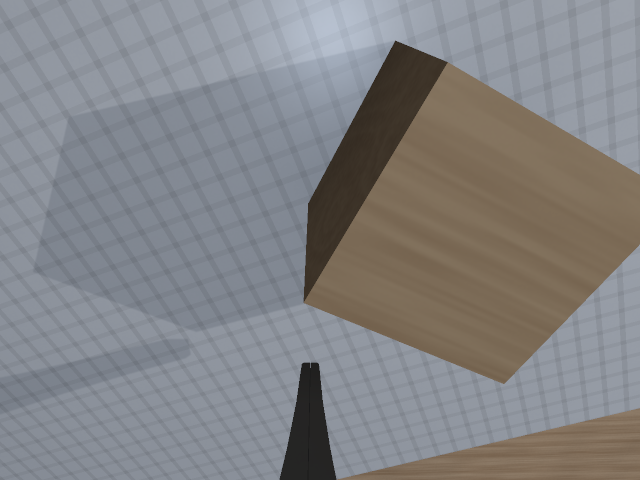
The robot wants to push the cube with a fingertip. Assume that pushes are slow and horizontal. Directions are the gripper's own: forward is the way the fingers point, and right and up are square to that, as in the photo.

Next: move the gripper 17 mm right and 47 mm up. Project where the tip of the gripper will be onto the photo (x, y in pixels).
[371, 247]

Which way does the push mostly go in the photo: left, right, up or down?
up

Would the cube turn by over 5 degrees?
Yes
